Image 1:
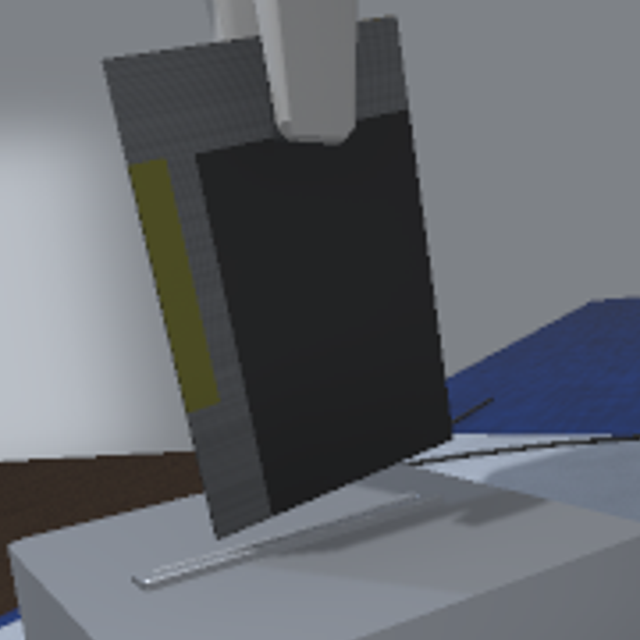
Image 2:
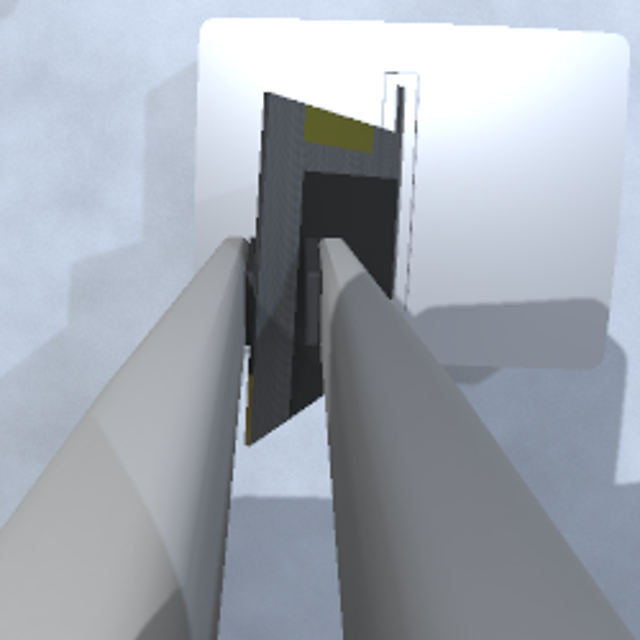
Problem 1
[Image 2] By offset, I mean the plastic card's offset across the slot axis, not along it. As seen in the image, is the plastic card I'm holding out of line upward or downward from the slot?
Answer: downward
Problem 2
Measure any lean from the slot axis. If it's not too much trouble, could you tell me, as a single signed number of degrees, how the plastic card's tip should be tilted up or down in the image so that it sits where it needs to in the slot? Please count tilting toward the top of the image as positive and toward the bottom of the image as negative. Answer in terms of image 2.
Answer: +8°
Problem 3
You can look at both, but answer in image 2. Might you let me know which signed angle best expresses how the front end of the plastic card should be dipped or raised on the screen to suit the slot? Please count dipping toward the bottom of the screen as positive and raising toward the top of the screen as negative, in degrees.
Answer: -8°
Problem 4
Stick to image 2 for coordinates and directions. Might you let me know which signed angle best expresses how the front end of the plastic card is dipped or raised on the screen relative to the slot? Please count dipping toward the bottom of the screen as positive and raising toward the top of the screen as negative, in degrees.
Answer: +8°
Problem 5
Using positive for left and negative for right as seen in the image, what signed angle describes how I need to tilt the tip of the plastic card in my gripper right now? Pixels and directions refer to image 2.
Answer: 11°
